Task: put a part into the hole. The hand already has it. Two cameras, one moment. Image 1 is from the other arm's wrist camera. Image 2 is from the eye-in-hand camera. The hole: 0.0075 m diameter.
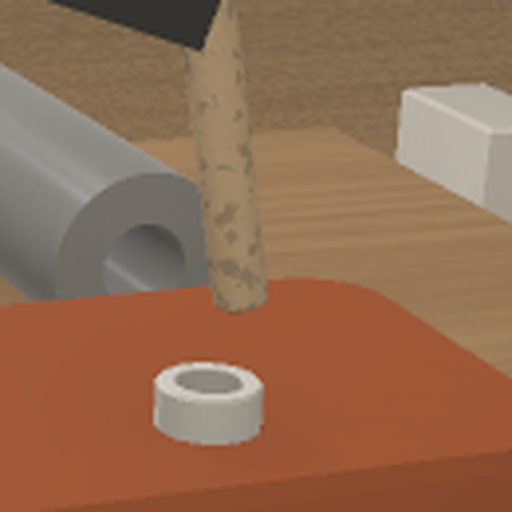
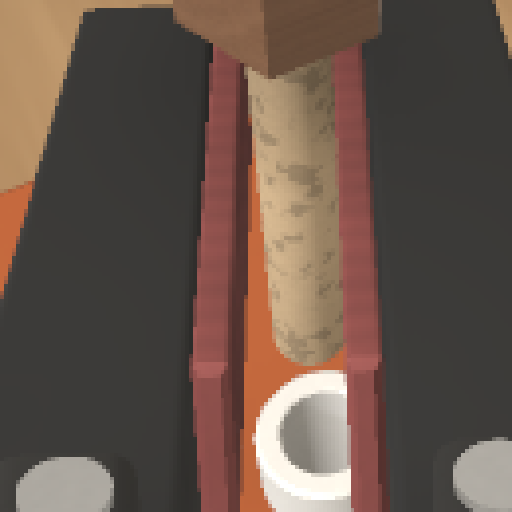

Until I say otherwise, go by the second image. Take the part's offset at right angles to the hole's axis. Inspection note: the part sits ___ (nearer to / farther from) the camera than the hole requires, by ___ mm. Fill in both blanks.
Farther from, 3 mm
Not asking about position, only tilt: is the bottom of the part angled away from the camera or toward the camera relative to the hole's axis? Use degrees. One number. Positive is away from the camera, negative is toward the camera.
10
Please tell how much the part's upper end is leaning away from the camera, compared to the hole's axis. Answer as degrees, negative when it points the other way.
-10
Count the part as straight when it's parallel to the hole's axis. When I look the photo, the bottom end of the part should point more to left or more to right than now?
right
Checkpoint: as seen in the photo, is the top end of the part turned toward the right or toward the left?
right
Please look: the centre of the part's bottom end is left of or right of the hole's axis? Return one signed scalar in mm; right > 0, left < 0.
0
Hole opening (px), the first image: (209, 380)
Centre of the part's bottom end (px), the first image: (241, 303)
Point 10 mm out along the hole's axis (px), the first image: (215, 294)
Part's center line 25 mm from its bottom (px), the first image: (215, 82)
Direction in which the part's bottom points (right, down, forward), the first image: [0.14, 0.89, 0.43]
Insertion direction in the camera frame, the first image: [-0.04, 0.92, 0.39]
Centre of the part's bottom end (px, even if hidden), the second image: (310, 332)
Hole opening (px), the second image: (325, 430)
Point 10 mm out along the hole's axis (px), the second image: (313, 355)
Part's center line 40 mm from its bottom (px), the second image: (289, 60)
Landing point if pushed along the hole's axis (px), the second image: (320, 400)
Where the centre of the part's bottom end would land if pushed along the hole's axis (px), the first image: (235, 380)
